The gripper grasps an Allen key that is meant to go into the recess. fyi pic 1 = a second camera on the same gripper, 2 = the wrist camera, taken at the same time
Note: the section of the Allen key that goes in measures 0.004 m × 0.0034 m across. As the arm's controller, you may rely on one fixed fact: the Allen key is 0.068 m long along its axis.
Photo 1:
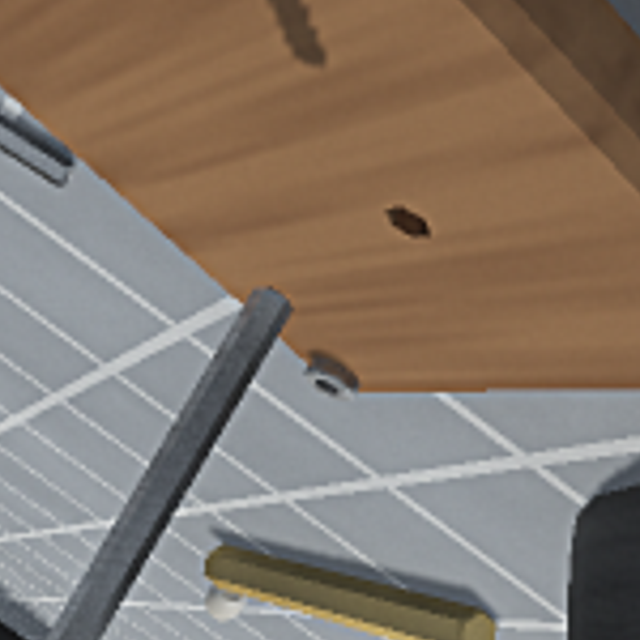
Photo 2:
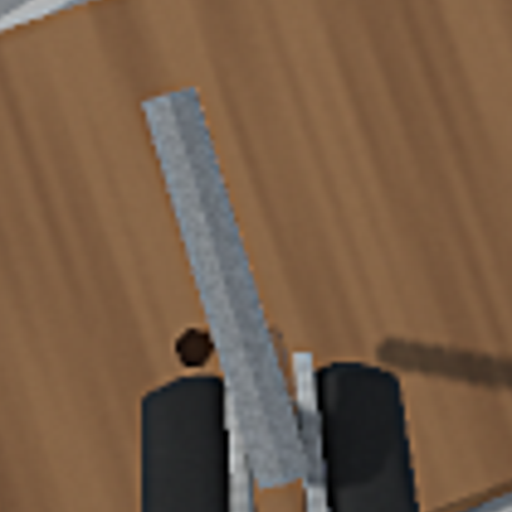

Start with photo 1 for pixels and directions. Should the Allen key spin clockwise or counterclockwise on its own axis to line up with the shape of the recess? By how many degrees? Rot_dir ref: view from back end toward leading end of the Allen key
Can't tell exactly from this view: somewhere between 7° clockwise and 26° counterclockwise. I'd look again from closer, or from another side.

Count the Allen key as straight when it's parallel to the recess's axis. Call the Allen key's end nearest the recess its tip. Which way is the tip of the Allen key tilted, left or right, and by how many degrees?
Left, 3 degrees

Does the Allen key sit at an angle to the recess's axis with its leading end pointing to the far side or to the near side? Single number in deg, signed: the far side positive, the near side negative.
-1

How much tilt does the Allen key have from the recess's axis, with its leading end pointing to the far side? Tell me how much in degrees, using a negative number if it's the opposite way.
-1

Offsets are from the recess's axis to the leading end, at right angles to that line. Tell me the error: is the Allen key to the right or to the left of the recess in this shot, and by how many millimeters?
To the left, 6 millimeters

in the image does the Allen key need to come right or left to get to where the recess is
right

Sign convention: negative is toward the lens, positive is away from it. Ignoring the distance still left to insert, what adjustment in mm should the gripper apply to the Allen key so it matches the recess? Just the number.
4

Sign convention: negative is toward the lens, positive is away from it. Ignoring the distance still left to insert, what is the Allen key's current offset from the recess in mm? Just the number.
-4
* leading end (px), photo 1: (275, 296)
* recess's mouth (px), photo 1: (407, 222)
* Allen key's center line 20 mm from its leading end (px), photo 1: (162, 487)
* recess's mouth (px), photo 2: (195, 348)
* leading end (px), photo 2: (266, 341)
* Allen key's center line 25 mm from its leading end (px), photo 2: (269, 369)
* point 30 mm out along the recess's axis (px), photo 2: (200, 375)
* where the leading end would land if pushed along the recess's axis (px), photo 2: (258, 331)
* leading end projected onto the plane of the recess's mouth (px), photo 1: (359, 169)

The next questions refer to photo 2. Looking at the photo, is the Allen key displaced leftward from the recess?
No

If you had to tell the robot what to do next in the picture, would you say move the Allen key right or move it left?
I'd say move it left.
